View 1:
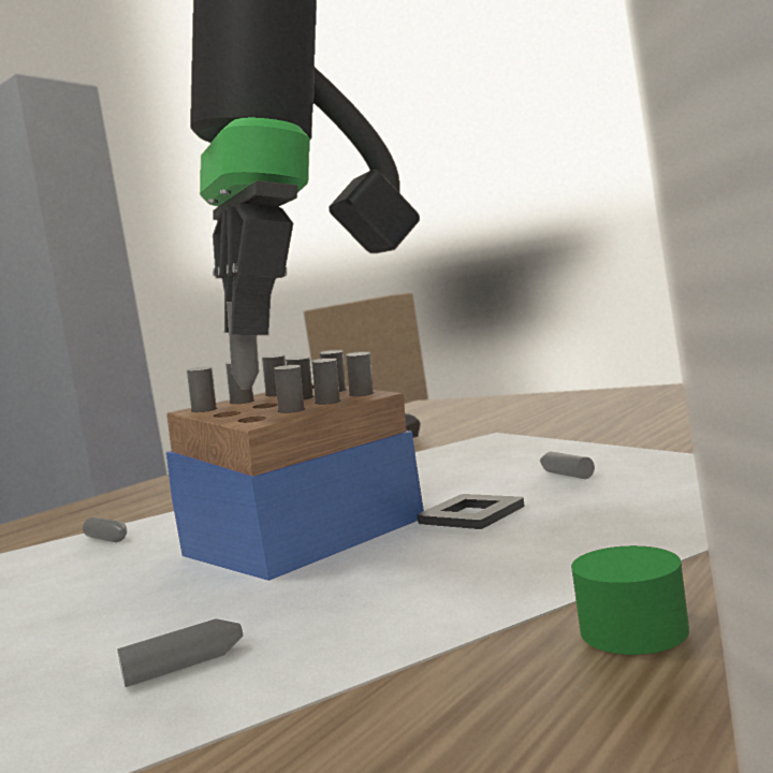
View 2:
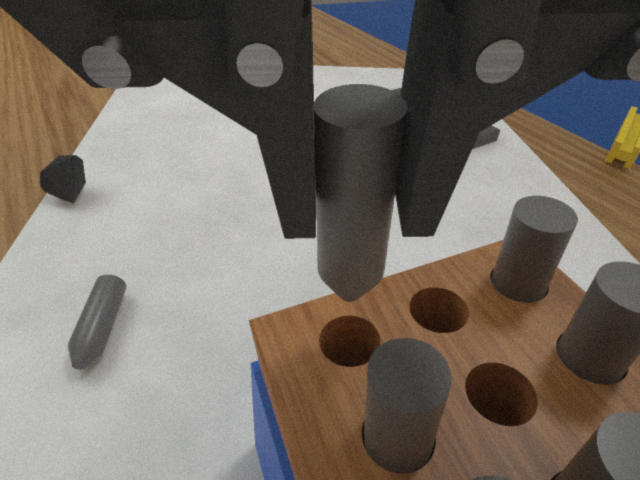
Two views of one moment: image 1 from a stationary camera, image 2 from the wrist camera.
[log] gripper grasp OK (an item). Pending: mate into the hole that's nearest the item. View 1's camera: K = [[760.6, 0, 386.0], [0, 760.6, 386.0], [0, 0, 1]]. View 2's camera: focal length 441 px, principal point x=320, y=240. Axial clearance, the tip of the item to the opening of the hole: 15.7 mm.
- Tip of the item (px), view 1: x=246, y=389
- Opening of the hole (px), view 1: x=252, y=419
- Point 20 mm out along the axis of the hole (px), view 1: x=247, y=380
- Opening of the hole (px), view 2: x=349, y=339
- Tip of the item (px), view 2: x=349, y=292
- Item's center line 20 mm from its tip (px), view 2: x=353, y=223
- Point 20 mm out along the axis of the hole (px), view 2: x=349, y=282
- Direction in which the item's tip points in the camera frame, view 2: [0.01, 0.71, 0.70]
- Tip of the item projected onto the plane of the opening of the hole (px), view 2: x=349, y=335
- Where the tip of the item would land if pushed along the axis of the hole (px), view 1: x=249, y=419
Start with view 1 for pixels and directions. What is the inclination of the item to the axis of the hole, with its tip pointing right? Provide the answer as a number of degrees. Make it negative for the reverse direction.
-2
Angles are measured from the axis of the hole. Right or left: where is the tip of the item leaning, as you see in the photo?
left
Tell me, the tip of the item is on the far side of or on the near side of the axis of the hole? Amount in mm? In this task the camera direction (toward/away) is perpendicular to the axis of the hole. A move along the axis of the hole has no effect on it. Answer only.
0.2 mm to the near side
